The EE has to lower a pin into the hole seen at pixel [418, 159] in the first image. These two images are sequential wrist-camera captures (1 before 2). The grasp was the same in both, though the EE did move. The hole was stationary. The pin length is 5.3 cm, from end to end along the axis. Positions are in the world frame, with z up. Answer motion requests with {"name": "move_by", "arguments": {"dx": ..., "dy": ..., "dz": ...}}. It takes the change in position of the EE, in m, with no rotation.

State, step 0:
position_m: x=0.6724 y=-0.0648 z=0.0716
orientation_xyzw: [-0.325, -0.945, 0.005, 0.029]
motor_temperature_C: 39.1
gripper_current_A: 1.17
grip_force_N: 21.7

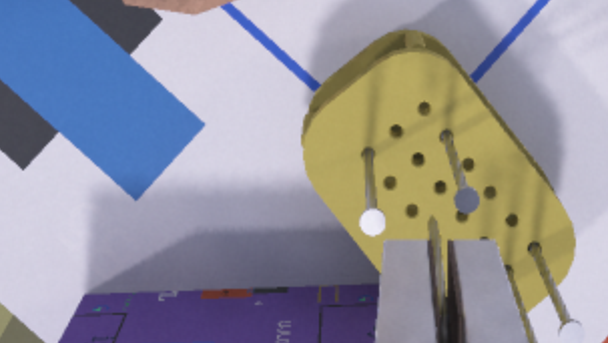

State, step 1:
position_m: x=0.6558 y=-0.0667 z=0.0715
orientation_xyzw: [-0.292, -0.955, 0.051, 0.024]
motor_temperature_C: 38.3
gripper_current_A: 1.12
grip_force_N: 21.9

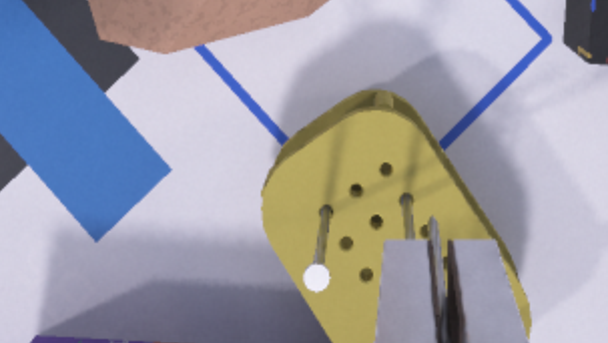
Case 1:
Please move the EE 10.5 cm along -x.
{"name": "move_by", "arguments": {"dx": -0.1050, "dy": 0.0000, "dz": 0.0000}}
